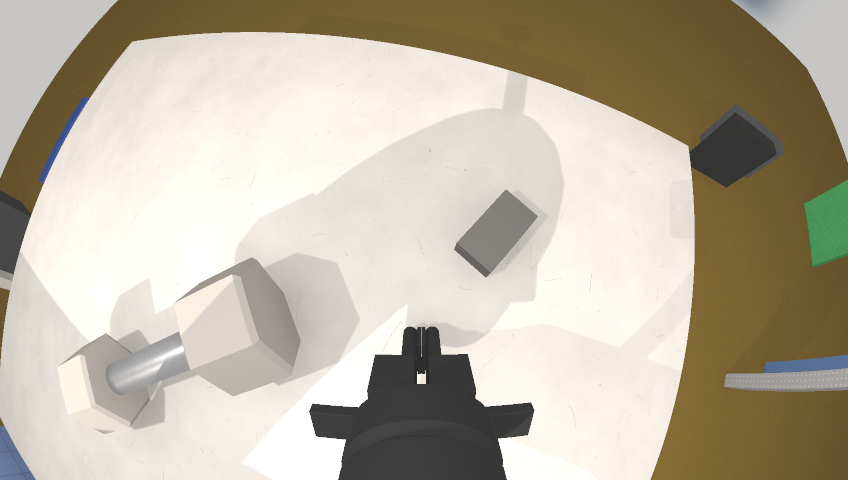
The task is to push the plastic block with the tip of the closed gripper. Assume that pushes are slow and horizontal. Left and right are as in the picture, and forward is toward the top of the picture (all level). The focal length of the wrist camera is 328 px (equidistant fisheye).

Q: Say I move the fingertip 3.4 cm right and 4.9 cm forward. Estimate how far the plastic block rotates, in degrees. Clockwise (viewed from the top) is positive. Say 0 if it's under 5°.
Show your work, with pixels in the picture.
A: The push goes from (421, 340) to (476, 259).
In the picture, it goes mostly up.
The center of mass is at (496, 233).
The push's line passes through the center of mass.
Pushing up, through the center of mass, slides it with almost no turn.
Answer: 0
